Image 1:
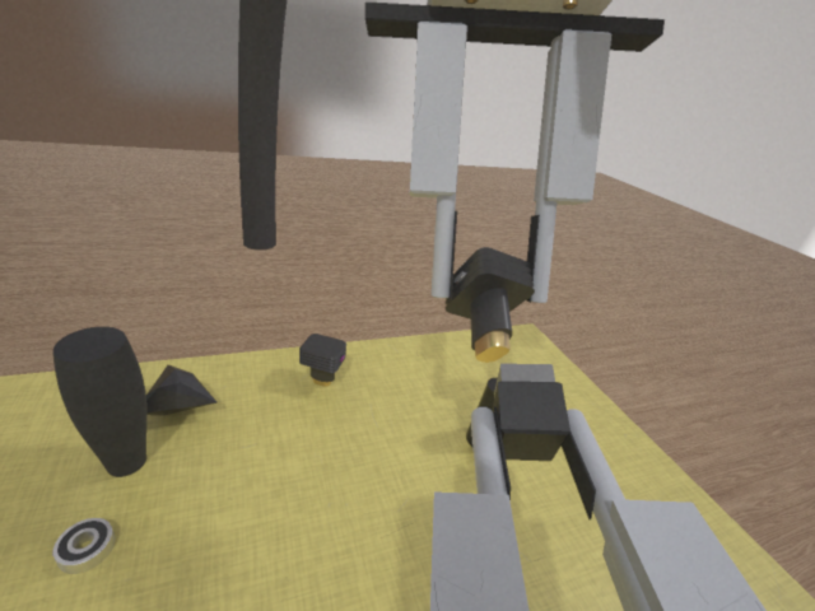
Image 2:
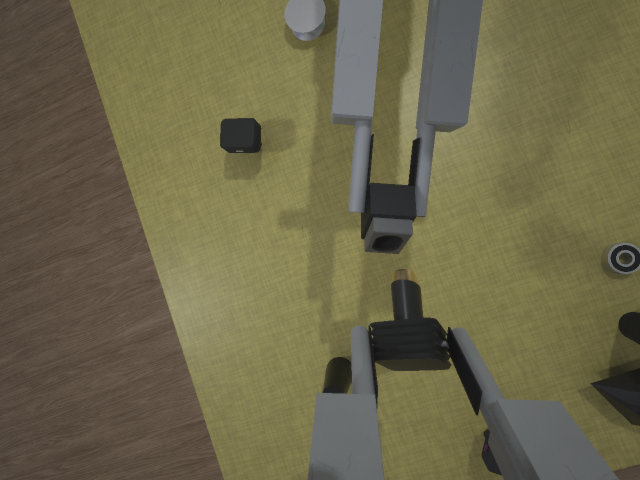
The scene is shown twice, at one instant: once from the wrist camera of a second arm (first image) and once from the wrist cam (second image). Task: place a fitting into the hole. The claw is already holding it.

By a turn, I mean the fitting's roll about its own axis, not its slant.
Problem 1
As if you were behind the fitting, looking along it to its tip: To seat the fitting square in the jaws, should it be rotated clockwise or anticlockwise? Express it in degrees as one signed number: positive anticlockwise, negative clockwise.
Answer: -23.6
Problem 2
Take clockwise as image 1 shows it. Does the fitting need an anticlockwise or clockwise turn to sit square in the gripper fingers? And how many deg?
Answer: 23.6° anticlockwise
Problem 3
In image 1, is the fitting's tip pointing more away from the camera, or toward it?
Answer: toward
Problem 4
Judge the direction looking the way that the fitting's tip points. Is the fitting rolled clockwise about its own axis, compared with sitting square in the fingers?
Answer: no
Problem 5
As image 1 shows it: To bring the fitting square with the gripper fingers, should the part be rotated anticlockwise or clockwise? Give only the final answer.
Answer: anticlockwise
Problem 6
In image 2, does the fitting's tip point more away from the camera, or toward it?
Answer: away
